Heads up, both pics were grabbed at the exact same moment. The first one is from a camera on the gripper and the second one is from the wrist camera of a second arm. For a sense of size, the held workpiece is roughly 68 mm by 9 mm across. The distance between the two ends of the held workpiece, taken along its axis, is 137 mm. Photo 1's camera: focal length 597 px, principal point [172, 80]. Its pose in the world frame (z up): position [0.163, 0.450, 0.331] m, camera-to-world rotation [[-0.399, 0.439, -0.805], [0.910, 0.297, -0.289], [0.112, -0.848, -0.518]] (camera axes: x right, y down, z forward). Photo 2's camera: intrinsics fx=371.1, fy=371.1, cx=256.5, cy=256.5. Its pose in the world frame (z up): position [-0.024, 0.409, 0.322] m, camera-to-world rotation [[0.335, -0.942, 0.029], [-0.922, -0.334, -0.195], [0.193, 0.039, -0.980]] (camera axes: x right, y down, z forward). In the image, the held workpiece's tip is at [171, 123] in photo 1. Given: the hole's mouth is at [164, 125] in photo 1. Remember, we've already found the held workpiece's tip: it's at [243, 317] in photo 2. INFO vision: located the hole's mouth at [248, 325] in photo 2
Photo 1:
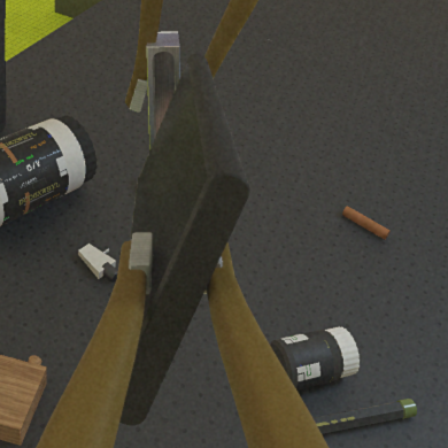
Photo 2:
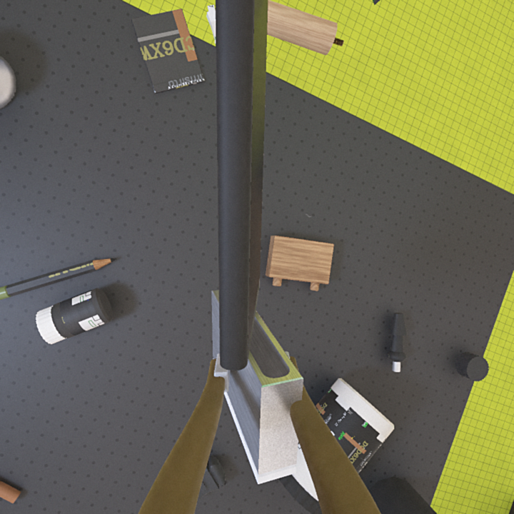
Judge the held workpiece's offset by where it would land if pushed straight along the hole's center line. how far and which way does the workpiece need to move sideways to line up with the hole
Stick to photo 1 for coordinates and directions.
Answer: 3 mm left
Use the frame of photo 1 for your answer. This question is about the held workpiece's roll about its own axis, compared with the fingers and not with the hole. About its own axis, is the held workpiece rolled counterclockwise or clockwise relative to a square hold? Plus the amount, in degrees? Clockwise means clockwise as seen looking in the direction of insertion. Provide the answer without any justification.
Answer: 23° clockwise
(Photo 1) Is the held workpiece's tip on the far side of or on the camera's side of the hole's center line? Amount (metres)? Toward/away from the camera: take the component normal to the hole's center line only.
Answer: 0.003 m to the camera's side
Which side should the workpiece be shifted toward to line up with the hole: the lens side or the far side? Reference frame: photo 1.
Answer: the far side
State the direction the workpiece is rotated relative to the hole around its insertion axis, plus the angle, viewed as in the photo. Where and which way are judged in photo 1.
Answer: clockwise, 23°
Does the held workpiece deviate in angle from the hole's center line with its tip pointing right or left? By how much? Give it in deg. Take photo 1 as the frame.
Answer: 0°
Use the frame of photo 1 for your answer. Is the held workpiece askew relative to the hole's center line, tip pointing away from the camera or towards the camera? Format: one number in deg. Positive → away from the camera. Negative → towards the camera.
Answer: 0
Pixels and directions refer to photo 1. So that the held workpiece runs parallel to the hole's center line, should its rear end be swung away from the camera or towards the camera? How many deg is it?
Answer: 0°
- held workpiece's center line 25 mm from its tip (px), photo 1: [171, 142]
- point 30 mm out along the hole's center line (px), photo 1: [164, 147]
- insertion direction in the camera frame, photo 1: [-0.01, -0.23, 0.97]
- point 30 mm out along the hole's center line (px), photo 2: [249, 257]
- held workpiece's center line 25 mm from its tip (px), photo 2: [244, 259]
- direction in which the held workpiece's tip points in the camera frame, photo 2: [-0.02, 0.94, 0.35]
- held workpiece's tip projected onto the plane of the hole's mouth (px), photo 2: [243, 329]
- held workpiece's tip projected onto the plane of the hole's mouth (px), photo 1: [171, 120]
